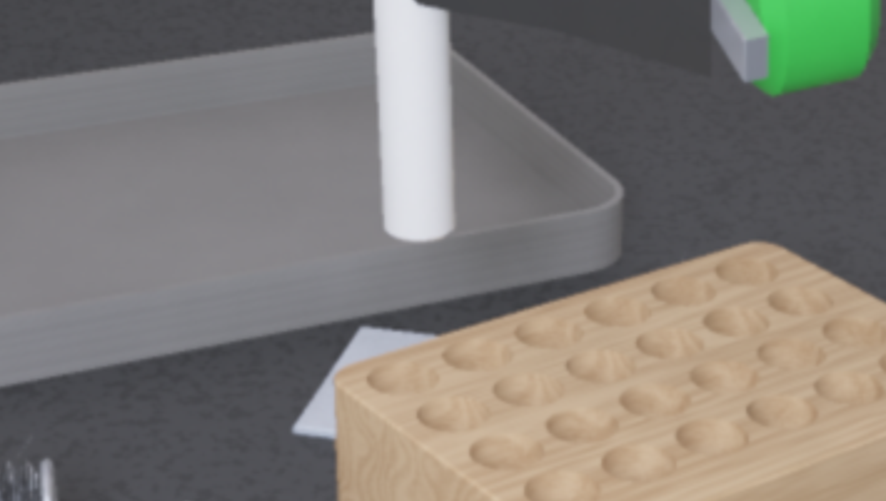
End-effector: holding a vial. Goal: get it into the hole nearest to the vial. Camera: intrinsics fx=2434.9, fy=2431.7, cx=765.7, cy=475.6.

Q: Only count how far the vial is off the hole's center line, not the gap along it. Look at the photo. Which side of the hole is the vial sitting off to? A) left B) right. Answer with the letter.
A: B
